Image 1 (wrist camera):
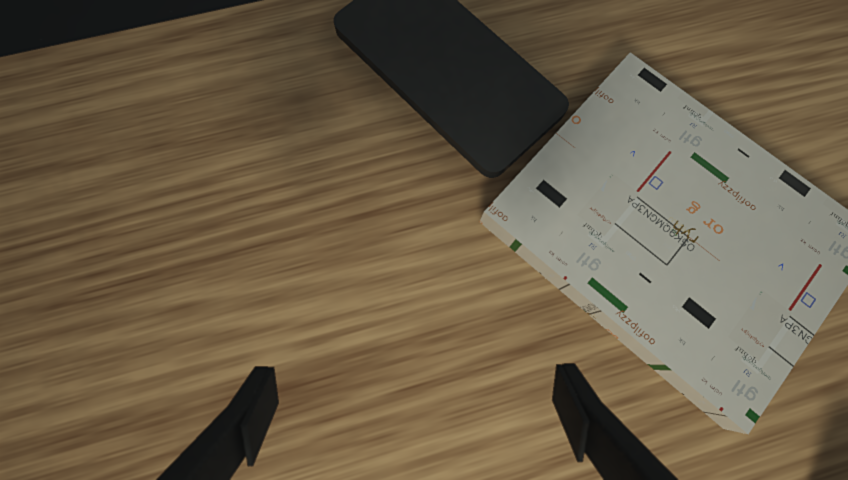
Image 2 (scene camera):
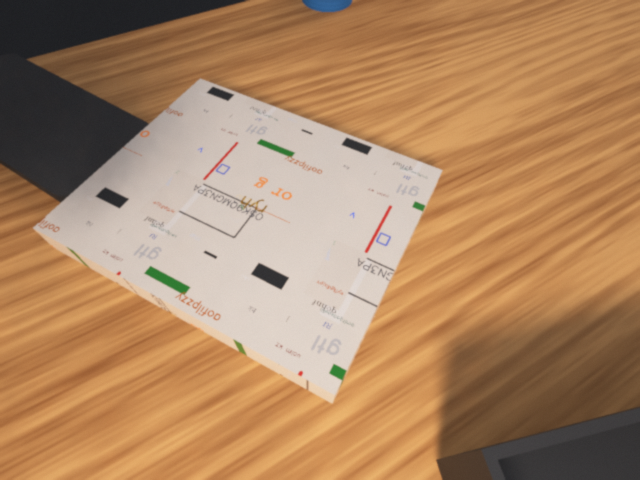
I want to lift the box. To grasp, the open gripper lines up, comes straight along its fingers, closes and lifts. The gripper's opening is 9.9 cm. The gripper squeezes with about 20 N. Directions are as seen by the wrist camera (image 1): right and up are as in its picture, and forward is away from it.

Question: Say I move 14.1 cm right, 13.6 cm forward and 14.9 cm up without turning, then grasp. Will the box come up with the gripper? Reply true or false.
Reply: false

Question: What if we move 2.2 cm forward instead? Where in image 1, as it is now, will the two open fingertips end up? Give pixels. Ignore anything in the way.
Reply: (294, 367) and (538, 365)

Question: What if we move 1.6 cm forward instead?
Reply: (289, 371) and (542, 369)
